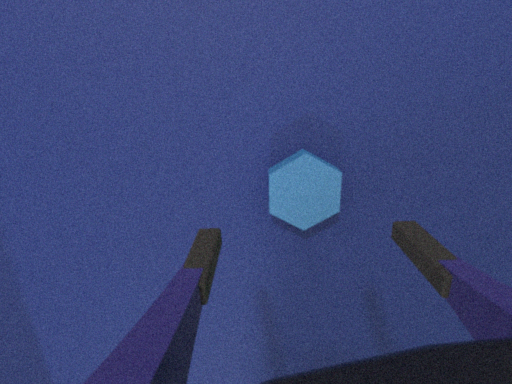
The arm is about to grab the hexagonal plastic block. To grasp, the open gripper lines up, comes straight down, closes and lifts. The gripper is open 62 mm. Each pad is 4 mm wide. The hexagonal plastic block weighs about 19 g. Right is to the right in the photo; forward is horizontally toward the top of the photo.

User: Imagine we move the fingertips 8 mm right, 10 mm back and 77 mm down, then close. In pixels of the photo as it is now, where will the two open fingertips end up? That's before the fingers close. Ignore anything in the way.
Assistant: (250, 192) and (350, 187)

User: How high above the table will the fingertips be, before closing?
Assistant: 7 mm

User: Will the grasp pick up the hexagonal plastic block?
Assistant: Yes.

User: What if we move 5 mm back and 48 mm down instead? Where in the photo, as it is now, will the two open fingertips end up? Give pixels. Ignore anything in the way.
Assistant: (233, 201) and (352, 196)

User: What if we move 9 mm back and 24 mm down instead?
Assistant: (229, 227) and (365, 222)

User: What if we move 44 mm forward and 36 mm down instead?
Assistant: (228, 106) and (372, 99)

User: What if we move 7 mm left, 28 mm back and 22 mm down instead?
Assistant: (215, 266) and (347, 262)
